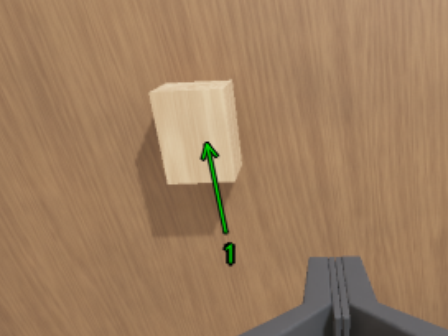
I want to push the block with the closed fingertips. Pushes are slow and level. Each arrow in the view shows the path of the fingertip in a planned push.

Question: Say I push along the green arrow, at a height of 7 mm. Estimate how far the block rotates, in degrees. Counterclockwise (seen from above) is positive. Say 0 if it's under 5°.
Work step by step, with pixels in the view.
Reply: The push goes from (225, 232) to (207, 144).
In the view, it goes mostly up.
The center of mass is at (200, 131).
The push's line passes through the center of mass.
Pushing up, through the center of mass, slides it with almost no turn.
Answer: 0
